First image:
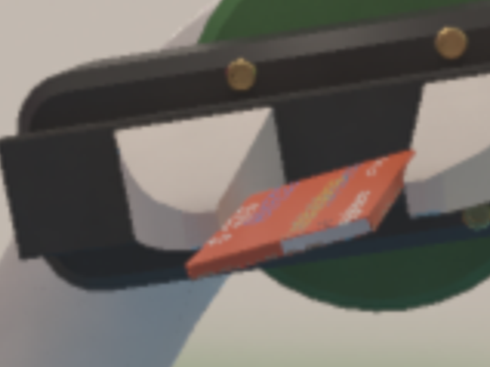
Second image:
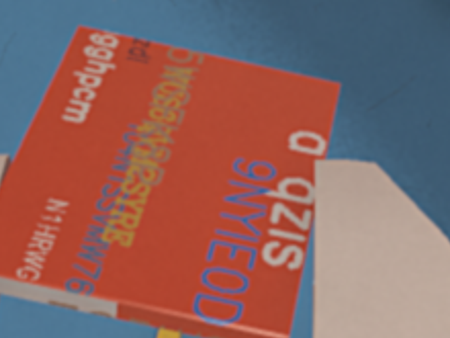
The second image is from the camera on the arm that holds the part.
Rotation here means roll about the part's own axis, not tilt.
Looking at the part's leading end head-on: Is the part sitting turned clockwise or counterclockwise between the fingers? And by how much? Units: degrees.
counterclockwise, 9°

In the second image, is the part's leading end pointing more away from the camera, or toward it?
away
